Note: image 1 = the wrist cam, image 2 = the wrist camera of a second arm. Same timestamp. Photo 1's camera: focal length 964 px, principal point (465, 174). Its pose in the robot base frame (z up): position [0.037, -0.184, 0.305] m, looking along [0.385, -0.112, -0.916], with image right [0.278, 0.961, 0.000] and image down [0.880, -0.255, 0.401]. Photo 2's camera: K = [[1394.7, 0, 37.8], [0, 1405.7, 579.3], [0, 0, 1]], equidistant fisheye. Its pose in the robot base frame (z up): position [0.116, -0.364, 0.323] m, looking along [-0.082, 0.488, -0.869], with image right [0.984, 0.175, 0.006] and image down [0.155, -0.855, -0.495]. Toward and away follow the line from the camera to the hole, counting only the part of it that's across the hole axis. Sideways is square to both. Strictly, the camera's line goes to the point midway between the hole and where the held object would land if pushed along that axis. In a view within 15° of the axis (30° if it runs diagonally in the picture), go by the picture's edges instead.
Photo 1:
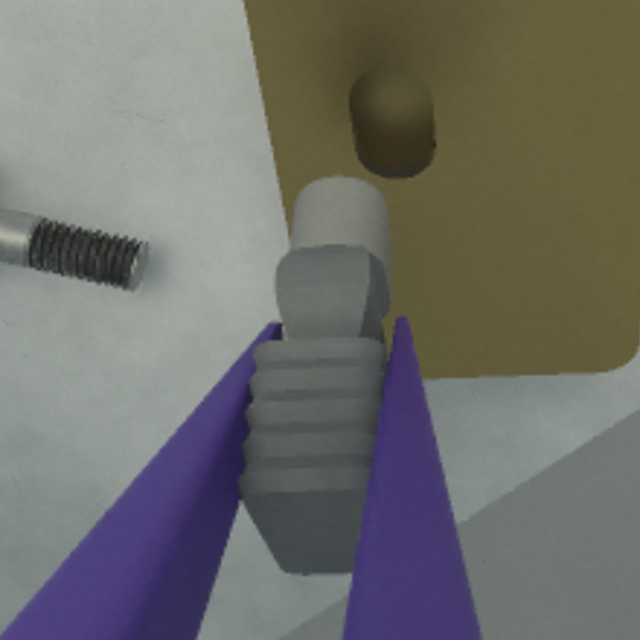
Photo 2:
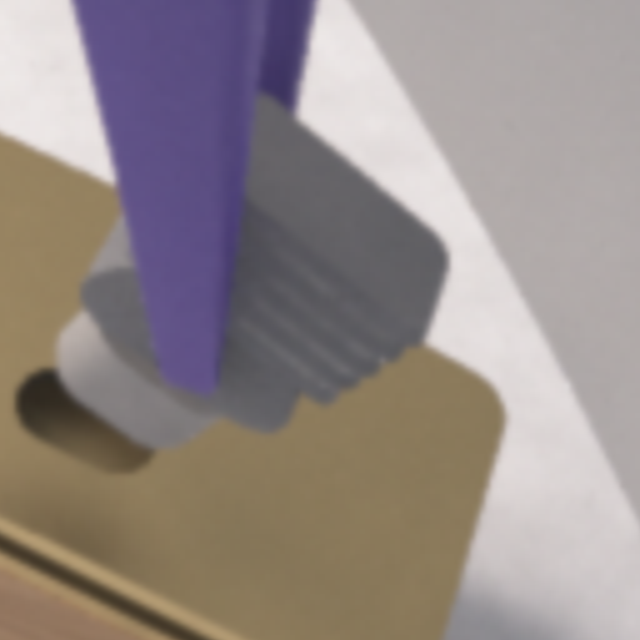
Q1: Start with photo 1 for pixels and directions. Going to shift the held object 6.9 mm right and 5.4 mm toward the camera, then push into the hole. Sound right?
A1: No. Tilt the held object's rear end 4 degrees left and 15 degrees toward the camera, pivoting on its tip. Then make that move, and push it straight in.
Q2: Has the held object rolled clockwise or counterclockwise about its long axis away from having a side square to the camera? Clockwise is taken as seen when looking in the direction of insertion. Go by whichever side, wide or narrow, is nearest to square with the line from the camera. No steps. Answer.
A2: Counterclockwise
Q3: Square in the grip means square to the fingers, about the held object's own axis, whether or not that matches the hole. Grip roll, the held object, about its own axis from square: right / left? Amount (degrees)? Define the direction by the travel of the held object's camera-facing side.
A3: 0 degrees
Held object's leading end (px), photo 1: (345, 220)
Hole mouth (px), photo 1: (393, 125)
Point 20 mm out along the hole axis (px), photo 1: (387, 182)
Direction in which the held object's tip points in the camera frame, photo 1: [-0.03, -0.78, 0.63]
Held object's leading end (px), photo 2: (125, 385)
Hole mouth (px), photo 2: (86, 419)
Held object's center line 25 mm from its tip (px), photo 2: (207, 317)
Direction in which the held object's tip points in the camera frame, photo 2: [-0.43, 0.28, 0.86]
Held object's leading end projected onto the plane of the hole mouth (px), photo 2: (89, 463)
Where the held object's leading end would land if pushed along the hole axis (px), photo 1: (356, 142)
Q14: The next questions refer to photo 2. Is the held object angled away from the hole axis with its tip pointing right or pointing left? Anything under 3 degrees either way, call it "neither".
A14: Left
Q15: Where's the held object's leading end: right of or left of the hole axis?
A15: Right
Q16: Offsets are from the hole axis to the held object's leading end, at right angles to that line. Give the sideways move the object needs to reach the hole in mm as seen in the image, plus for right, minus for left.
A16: -3.6 mm
